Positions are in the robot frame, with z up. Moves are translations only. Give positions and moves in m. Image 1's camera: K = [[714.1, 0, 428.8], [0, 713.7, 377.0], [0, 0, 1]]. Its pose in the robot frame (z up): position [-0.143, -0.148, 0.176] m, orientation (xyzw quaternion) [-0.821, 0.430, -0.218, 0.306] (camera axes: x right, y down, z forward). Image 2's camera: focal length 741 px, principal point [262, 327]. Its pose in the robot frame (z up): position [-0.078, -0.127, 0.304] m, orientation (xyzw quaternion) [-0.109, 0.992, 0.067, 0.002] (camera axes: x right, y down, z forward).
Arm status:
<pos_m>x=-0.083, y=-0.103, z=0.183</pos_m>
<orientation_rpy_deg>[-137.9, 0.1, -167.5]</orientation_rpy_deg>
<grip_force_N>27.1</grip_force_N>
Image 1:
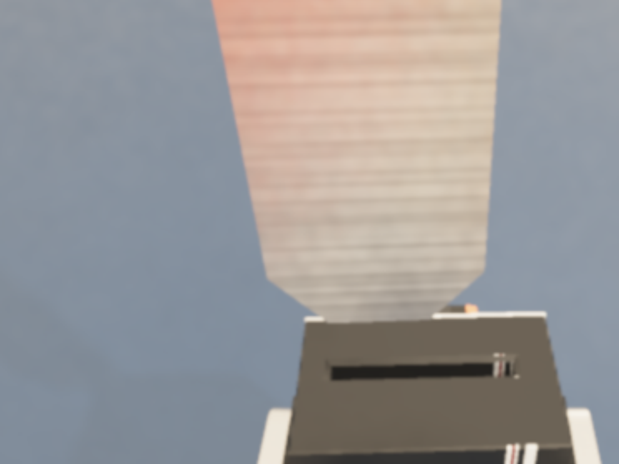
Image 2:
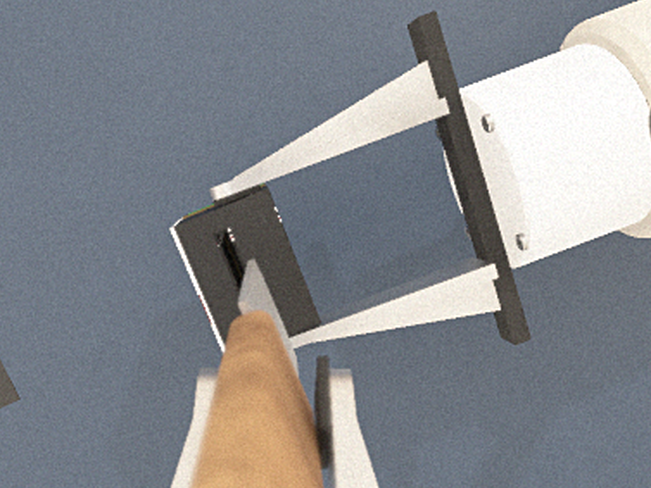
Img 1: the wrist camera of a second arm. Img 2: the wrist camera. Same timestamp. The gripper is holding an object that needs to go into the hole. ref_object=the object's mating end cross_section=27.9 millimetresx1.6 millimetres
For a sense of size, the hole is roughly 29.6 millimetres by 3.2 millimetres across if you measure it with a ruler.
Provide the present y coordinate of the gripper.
-0.103 m
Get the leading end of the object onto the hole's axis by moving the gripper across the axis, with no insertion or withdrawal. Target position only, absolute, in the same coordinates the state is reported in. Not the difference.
x=-0.074, y=-0.104, z=0.184
